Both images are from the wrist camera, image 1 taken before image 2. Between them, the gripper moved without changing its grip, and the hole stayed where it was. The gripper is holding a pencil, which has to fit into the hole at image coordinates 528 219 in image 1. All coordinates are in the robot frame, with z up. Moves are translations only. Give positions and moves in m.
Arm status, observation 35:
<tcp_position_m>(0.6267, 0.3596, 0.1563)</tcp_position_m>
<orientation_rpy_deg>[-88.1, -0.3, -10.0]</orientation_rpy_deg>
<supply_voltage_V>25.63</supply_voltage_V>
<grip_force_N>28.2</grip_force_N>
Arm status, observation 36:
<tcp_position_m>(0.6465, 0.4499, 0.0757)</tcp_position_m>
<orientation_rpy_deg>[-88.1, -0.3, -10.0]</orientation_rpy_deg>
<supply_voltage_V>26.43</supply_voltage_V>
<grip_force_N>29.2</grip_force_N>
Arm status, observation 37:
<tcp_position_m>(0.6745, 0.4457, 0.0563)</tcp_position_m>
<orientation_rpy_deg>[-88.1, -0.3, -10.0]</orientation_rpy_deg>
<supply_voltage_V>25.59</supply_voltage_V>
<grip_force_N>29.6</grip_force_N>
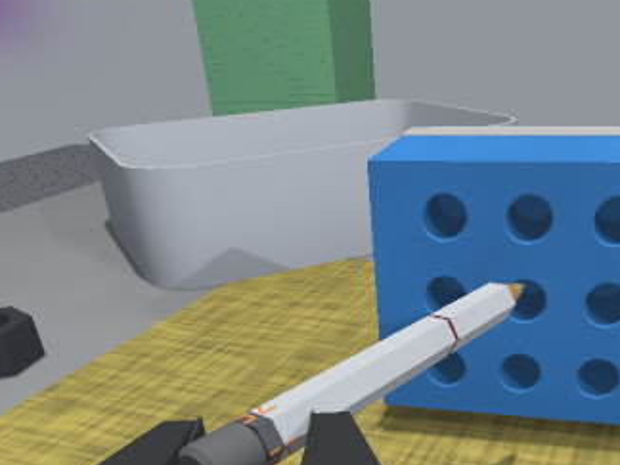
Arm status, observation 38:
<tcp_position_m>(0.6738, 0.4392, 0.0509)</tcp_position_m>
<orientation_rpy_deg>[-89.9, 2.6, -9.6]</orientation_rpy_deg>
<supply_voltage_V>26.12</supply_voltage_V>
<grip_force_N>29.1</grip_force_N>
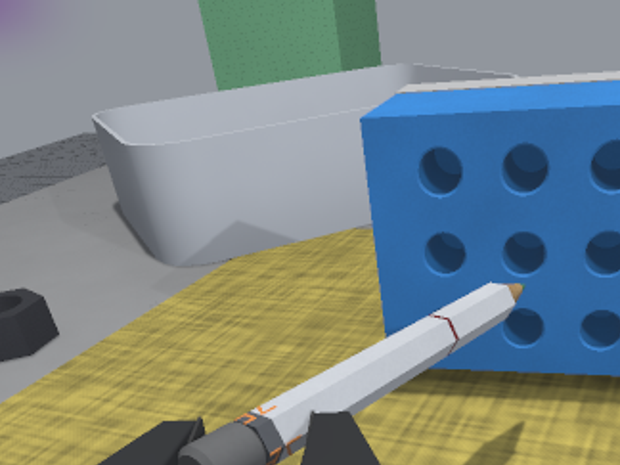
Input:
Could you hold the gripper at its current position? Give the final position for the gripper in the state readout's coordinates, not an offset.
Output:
(0.6738, 0.4392, 0.0509)

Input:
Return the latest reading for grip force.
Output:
29.1 N

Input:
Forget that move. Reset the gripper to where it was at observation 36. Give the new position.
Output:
(0.6465, 0.4499, 0.0757)
